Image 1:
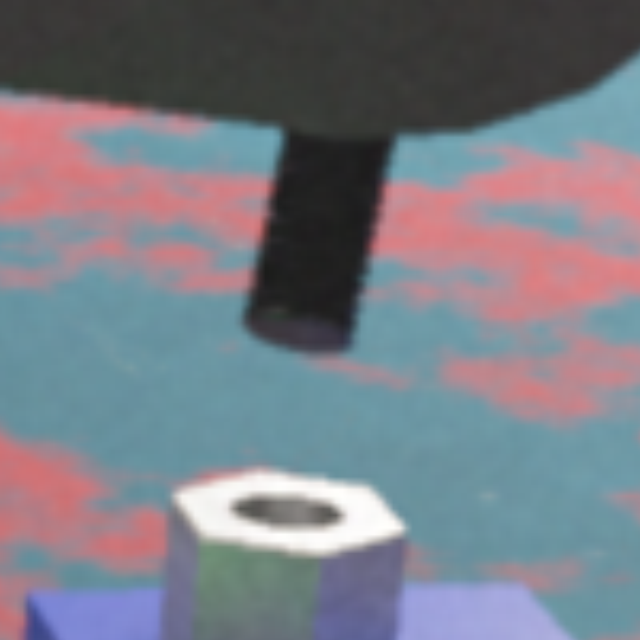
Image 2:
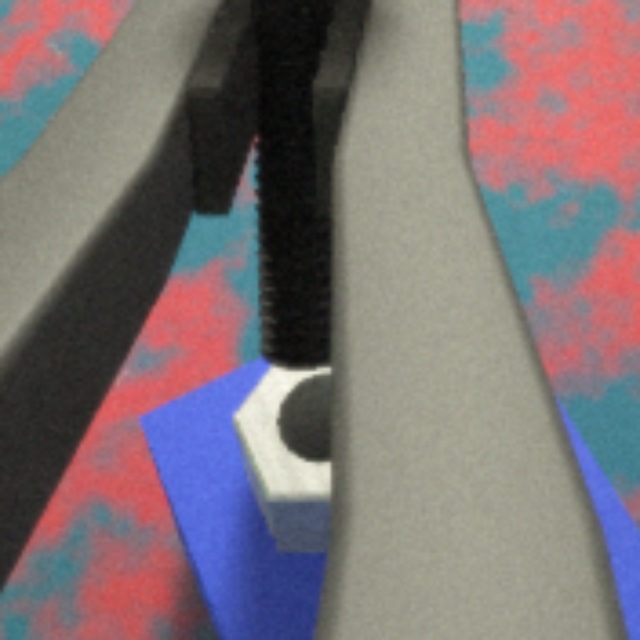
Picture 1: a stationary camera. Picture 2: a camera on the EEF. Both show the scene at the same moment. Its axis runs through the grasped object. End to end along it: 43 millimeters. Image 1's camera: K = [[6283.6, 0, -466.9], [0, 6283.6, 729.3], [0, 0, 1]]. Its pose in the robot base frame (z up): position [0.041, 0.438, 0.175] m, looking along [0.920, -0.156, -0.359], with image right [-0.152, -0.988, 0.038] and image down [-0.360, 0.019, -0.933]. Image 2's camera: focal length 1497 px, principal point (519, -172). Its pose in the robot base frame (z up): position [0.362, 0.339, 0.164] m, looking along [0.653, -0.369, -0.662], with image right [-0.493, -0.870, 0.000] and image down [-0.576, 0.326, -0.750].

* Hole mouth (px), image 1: (288, 511)
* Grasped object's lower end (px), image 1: (297, 336)
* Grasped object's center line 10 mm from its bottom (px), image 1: (327, 195)
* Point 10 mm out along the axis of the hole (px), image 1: (300, 369)
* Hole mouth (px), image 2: (324, 416)
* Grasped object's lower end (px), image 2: (307, 349)
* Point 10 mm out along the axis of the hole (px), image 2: (314, 358)
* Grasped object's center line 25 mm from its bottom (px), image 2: (300, 53)
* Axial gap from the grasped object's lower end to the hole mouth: 12 mm
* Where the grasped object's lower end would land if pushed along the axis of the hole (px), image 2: (320, 423)
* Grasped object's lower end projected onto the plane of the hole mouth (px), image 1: (281, 513)
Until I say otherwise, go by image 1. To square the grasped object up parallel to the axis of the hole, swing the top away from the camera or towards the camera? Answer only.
Towards
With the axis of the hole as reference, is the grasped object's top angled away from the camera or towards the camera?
Away
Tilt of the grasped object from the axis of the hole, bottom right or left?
Left
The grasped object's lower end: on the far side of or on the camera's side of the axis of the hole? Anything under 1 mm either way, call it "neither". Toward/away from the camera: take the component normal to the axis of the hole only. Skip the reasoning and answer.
neither
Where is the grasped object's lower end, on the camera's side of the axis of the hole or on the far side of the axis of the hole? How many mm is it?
Camera's side, 1 mm
